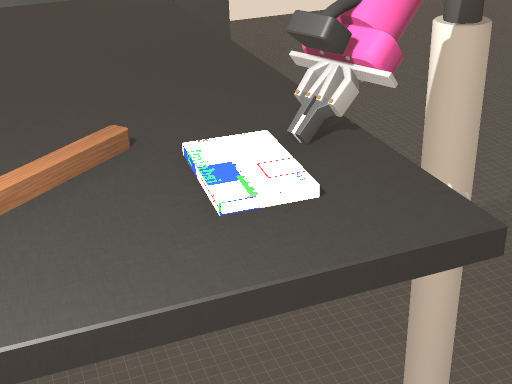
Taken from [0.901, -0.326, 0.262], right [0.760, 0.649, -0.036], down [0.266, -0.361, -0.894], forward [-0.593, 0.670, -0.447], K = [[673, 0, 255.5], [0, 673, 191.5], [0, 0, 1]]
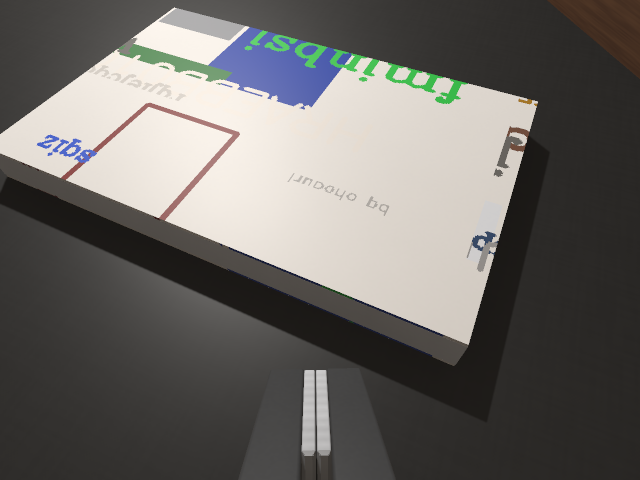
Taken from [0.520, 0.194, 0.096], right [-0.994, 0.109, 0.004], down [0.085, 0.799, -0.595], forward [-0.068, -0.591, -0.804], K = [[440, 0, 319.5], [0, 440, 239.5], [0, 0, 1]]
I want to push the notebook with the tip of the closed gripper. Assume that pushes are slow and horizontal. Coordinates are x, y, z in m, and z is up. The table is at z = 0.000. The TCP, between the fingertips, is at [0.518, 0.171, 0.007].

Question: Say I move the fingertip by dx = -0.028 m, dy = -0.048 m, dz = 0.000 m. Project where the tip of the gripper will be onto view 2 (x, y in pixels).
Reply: [402, 213]

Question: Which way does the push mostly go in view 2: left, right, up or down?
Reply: up

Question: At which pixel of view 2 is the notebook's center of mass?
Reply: [276, 138]

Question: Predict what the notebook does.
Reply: It slides, and turns counterclockwise by about 20° (seen from above).

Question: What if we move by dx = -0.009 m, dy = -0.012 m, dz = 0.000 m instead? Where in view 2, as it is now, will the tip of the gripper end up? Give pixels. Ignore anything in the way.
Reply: [350, 347]

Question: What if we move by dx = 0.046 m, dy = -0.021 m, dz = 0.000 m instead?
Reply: [90, 334]
